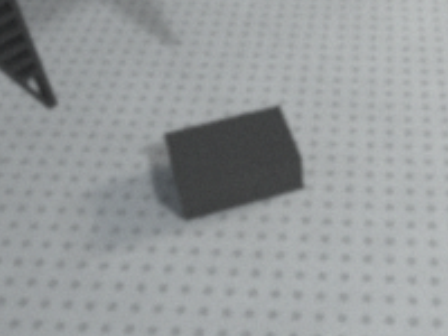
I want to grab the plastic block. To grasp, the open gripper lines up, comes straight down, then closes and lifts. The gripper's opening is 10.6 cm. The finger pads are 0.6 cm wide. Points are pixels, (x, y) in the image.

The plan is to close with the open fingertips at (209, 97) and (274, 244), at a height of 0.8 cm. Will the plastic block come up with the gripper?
Yes
